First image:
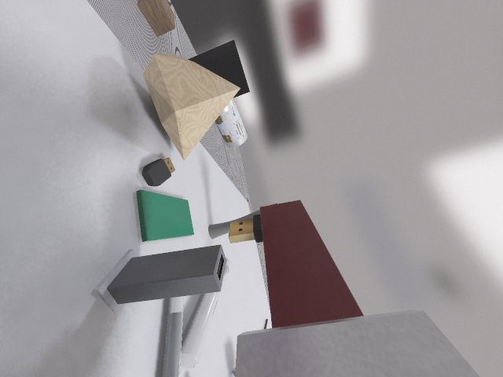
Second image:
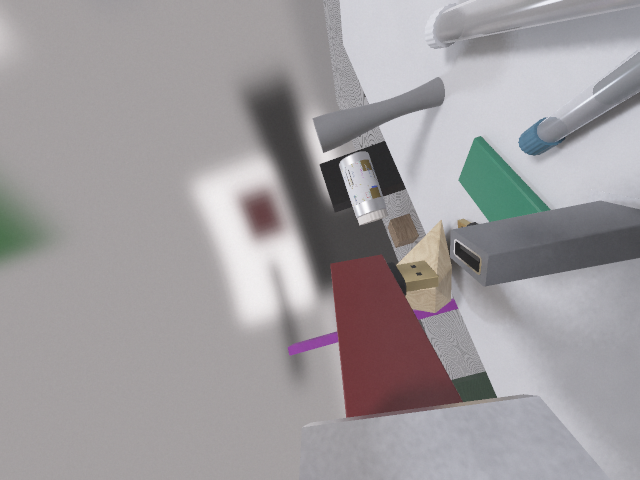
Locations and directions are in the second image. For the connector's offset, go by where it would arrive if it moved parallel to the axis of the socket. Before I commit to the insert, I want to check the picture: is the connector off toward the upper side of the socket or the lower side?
It's off toward the lower side in the picture.

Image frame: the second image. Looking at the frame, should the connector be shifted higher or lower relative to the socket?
Higher

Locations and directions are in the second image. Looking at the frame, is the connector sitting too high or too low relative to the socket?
Too low

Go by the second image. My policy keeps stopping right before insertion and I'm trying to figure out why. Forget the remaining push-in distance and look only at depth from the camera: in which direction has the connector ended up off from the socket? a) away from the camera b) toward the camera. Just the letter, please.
a
